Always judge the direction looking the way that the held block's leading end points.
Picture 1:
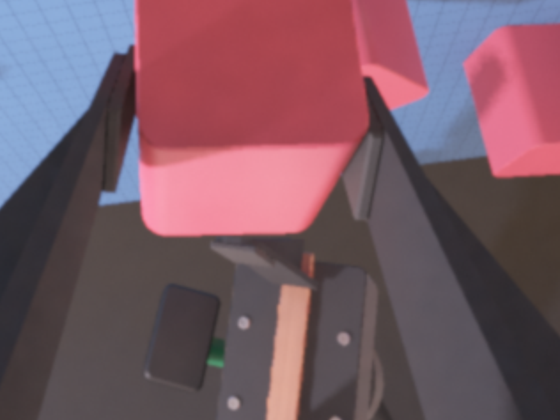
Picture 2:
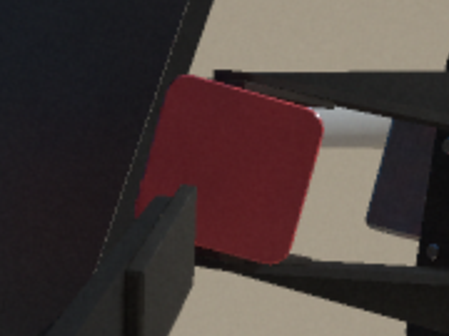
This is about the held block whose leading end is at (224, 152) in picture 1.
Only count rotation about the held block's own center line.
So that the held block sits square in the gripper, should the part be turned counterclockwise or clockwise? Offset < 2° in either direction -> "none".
Clockwise
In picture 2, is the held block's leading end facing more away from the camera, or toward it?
Toward
